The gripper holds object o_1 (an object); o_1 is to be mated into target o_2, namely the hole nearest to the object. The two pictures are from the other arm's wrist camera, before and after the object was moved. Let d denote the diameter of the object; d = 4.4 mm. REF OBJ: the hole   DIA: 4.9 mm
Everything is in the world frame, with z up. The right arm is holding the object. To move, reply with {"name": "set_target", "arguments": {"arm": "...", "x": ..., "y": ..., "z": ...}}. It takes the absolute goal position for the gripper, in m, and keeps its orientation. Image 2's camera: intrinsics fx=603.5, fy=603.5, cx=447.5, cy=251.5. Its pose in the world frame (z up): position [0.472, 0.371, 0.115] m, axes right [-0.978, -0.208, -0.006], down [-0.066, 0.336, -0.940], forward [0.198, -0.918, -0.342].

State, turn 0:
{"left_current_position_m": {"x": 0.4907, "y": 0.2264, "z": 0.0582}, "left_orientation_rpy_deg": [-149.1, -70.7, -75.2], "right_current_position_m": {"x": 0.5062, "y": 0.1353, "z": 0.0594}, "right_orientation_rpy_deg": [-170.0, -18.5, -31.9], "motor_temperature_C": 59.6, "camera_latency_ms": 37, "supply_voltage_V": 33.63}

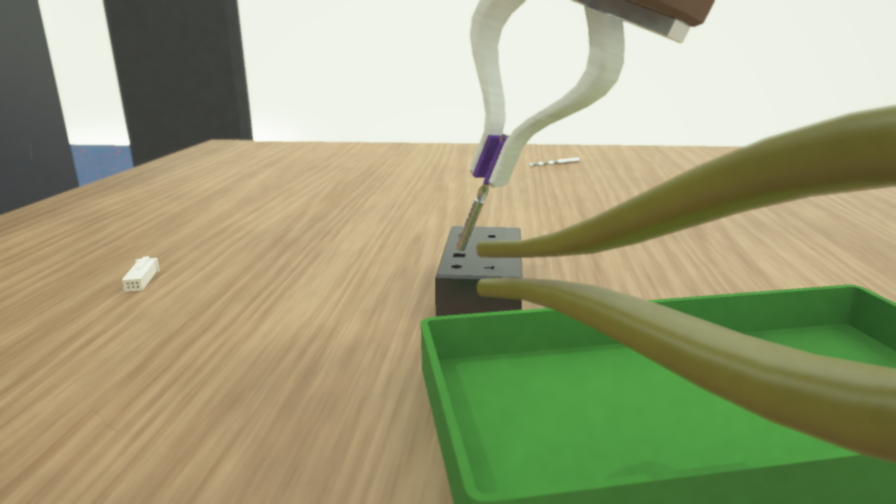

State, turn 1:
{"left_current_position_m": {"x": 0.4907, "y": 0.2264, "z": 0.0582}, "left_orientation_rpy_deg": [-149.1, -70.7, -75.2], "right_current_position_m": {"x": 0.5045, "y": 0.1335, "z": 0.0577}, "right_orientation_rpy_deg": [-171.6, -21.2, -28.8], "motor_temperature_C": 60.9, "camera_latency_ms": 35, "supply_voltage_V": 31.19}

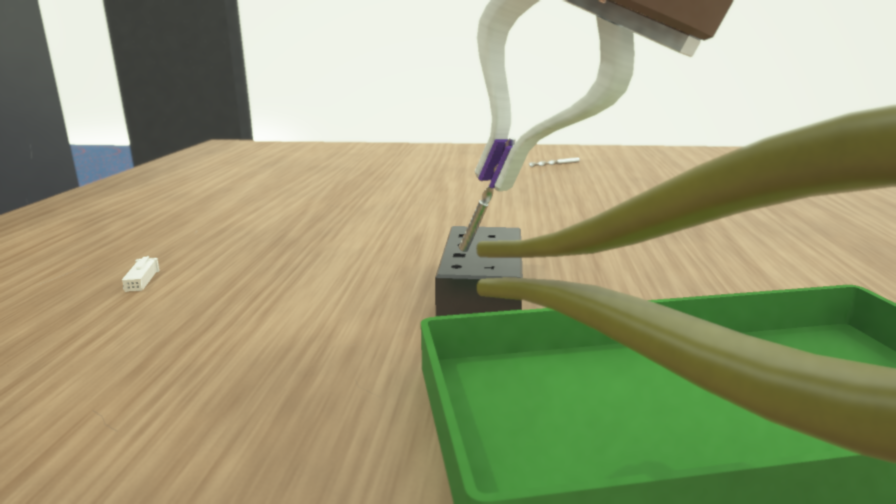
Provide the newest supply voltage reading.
31.19 V
